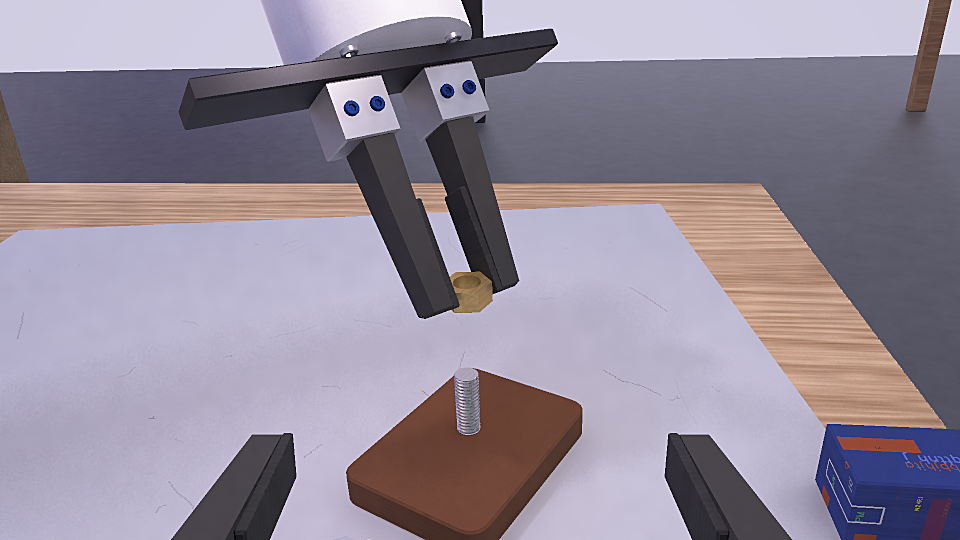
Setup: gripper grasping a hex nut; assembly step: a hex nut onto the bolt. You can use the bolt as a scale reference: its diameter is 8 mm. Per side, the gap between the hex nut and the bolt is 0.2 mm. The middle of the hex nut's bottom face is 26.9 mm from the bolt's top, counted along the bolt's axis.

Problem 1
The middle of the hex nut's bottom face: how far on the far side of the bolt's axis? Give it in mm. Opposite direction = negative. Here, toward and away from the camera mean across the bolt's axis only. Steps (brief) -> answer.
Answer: Bottom at (467, 302), bolt at (466, 373)
Gap along the axis ≈ 26.9 mm
Pushed straight on, it lands at (471, 377)
Its miss has a component of 4.5 px closer to the camera
Scale that way ≈ 1.77 px/mm
Offset = 4.5 / 1.77 = 2.5 mm
Final answer: -2.5
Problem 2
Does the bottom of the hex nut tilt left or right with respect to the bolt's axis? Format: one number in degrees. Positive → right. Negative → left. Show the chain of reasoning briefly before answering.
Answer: Bottom at (467, 302)
10 mm back along its center line: (466, 272)
If it were straight, that would be at (466, 271)
The difference has a component of 0.3 px left
At about 3.43 px/mm, that's 0.3 / 3.43 = 0.1 mm
Its top leans asin(0.1 / 10) = 1° that way, so its bottom points right
Final answer: 1
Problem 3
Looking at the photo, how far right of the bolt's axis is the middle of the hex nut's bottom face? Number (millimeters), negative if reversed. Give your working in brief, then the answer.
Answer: Bottom at (467, 302), bolt at (466, 373)
Gap along the axis ≈ 26.9 mm
Pushed straight on, it lands at (471, 377)
Its miss has a component of 5.2 px right
Scale that way ≈ 3.17 px/mm
Offset = 5.2 / 3.17 = 1.6 mm
Final answer: 1.6
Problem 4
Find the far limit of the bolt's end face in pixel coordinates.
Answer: (465, 367)
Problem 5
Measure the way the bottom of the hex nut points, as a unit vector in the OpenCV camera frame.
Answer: [0.04, 0.88, 0.47]
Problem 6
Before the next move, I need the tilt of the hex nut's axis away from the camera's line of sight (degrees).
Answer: 60°
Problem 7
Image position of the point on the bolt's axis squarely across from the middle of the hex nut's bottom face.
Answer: (462, 298)
